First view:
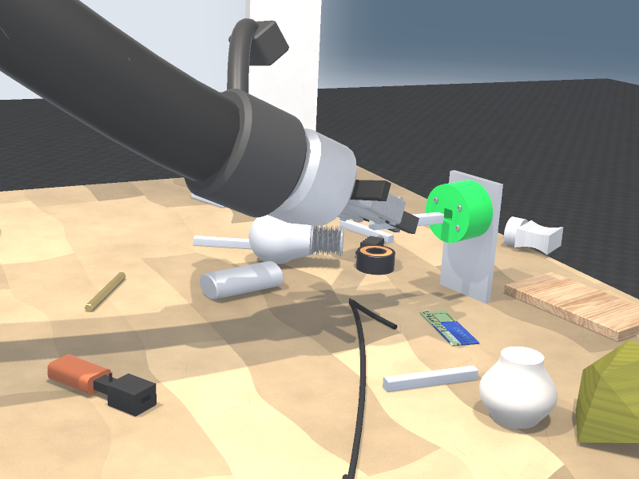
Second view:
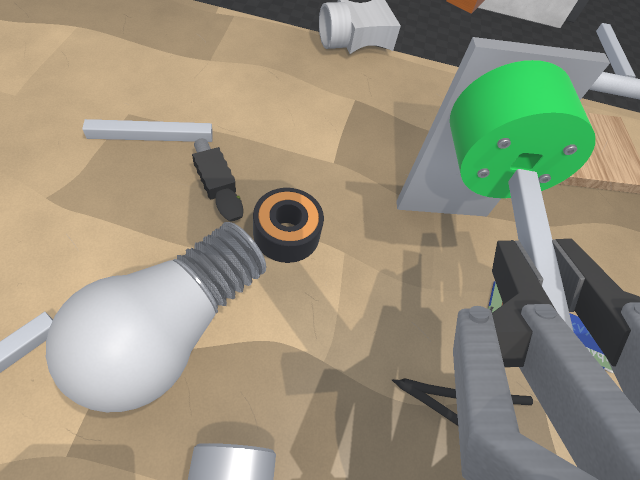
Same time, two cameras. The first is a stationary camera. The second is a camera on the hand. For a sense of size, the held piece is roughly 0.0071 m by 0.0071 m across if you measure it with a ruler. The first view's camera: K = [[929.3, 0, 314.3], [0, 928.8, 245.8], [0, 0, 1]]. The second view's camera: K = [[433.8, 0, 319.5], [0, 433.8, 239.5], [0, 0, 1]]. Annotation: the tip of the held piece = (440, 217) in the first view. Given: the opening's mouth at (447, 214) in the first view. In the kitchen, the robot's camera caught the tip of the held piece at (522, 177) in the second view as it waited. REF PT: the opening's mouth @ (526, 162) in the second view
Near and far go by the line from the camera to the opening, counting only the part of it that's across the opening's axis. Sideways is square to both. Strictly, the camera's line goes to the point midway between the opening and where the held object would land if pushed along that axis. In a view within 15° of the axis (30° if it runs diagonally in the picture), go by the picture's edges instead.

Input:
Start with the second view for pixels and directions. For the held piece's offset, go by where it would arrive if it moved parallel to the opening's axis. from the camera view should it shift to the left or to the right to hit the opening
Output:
to the right

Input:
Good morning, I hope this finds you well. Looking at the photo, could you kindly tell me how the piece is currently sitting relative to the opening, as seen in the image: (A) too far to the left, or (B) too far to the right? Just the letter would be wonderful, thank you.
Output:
A

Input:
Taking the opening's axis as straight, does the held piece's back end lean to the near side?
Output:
yes

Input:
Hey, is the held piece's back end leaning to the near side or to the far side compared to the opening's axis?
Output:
near side

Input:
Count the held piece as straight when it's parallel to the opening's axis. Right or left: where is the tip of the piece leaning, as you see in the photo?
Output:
right

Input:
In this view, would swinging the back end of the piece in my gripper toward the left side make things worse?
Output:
Yes

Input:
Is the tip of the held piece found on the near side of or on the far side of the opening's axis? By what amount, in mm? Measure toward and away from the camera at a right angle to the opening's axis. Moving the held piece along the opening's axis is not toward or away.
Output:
far side, 0.3 mm

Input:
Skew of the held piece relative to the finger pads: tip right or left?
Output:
right

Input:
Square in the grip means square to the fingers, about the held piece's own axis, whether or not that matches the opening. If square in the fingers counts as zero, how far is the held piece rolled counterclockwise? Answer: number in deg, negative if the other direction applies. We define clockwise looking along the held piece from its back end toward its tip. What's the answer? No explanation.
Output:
-12
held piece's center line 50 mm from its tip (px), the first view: (384, 223)
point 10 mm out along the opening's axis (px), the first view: (438, 216)
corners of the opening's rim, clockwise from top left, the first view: (444, 208), (452, 210), (451, 221), (443, 218)
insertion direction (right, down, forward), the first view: [0.78, -0.17, 0.60]
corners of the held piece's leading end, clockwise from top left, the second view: (517, 168), (537, 172), (527, 186), (507, 182)
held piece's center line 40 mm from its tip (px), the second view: (542, 277)
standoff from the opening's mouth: 5.6 mm
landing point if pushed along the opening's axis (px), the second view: (518, 165)
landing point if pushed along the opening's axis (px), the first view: (445, 216)
